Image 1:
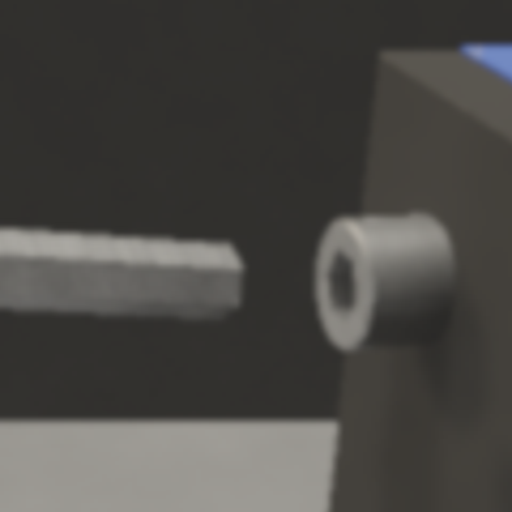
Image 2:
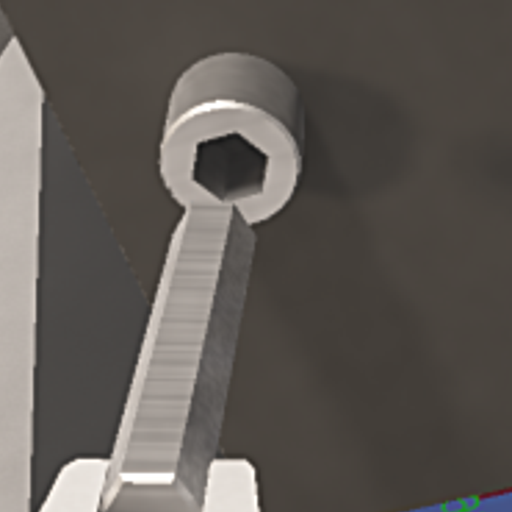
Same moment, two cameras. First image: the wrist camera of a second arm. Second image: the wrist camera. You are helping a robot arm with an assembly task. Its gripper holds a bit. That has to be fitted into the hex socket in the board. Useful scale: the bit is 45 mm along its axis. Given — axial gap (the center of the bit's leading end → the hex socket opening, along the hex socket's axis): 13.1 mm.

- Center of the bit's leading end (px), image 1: x=229, y=282
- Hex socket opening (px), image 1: x=341, y=285
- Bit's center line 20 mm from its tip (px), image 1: x=51, y=272
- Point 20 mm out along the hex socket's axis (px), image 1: x=168, y=296
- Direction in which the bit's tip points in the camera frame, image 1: [0.90, -0.04, 0.43]
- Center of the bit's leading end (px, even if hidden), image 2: x=215, y=233
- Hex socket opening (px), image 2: x=230, y=167
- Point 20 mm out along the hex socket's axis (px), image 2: x=213, y=285
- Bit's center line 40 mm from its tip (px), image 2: x=158, y=478
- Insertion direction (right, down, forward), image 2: [0.00, -0.68, 0.73]
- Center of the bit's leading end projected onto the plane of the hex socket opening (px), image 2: x=226, y=158
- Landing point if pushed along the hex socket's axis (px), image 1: x=342, y=276
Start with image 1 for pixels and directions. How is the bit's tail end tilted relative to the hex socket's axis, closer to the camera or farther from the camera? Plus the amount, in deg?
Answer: Closer, 4°
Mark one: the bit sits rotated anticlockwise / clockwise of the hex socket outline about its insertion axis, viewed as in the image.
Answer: clockwise
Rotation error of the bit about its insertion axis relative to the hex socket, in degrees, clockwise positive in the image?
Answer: +18
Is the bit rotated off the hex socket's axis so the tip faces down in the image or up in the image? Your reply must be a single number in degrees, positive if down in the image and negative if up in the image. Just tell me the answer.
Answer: 6
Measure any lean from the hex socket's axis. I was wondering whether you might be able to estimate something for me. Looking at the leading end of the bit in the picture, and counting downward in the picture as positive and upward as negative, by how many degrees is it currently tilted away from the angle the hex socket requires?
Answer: +6°
